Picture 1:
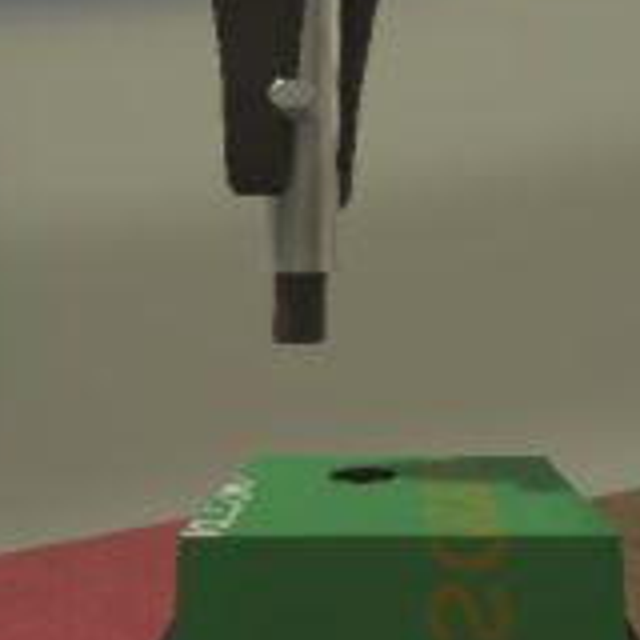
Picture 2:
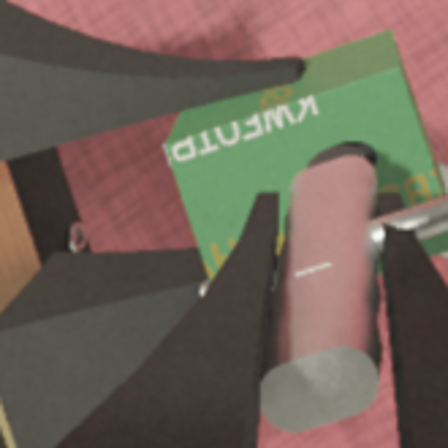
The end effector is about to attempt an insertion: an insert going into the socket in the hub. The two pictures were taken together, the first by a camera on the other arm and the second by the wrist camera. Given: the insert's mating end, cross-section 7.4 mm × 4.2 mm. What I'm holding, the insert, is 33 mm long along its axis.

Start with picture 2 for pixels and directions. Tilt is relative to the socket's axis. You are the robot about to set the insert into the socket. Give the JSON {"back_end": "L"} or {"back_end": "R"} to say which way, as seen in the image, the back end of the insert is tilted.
{"back_end": "L"}
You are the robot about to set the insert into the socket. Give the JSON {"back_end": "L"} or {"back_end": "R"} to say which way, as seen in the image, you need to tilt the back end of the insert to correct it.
{"back_end": "R"}
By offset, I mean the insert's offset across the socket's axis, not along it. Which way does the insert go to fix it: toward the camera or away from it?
Away from the camera, 5 mm.
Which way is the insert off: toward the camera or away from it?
Toward the camera, 5 mm.
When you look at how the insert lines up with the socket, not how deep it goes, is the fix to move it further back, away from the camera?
Yes
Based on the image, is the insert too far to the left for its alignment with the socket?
Yes
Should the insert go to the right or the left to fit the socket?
It should go to the right.
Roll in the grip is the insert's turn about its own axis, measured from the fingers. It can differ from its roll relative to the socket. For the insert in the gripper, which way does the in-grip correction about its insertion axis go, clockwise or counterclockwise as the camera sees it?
clockwise
